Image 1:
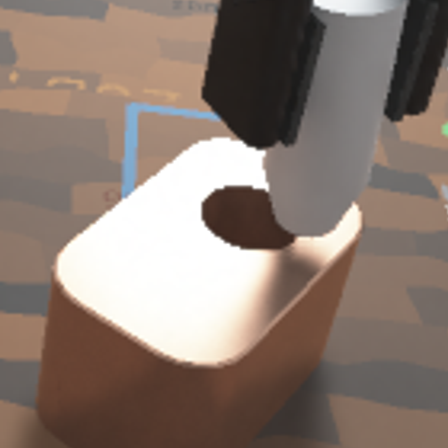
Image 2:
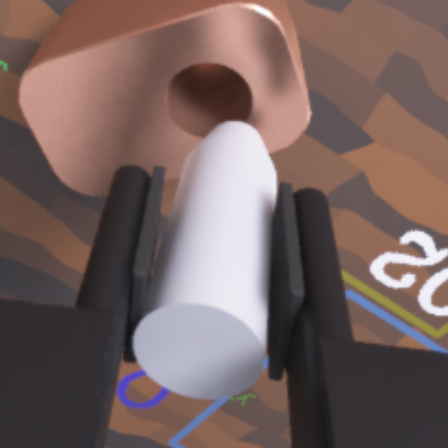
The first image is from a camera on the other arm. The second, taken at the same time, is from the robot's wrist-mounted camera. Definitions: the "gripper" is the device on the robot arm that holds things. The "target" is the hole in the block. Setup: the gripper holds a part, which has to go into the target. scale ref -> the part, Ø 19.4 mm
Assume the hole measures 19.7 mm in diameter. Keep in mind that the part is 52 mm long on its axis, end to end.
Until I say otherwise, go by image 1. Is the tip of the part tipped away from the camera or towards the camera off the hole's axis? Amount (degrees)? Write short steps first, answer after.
If it were straight, the part would be seen about 52° from end-on
It's seen about 48° from end-on
Its tail end leans 52 - 48 = 4° towards the camera, so its tip points away from the camera
Answer: 4 degrees away
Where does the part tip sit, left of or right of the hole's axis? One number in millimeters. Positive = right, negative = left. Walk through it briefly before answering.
Tip at x=306, y=215, hole at x=250, y=217
Gap along the axis ≈ 4.5 mm
Pushed straight in, it lands at x=301, y=233
Its miss has a component of 53.8 px right
Scale that way ≈ 5.32 px/mm
Offset = 53.8 / 5.32 = 10.1 mm
Answer: +10.1
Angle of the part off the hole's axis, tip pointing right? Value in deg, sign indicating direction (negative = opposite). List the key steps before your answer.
Tip at x=306, y=215
30 mm back along its center line: x=330, y=88
If it were straight, that would be at x=343, y=84
The difference has a component of 12.3 px left
At about 5.87 px/mm, that's 12.3 / 5.87 = 2.1 mm
Its tail end leans asin(2.1 / 30) = 4° that way, so its tip points right
Answer: +4
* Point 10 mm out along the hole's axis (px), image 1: x=260, y=177
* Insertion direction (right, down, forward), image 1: [-0.09, 0.80, 0.59]
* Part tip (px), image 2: x=235, y=144
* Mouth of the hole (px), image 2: x=209, y=101
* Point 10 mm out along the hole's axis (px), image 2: x=206, y=126
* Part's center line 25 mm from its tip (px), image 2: x=221, y=223
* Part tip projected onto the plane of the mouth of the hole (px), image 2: x=235, y=132
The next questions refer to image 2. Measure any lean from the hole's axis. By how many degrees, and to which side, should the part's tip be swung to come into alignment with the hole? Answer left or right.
6 degrees, left
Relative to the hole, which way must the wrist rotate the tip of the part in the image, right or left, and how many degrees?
Left, 6 degrees
